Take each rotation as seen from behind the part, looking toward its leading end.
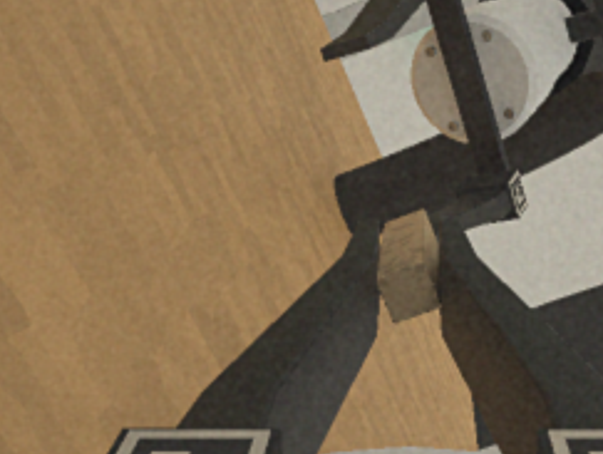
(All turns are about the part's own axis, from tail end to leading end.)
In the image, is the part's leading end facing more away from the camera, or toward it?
Away

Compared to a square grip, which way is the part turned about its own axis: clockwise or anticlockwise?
Anticlockwise
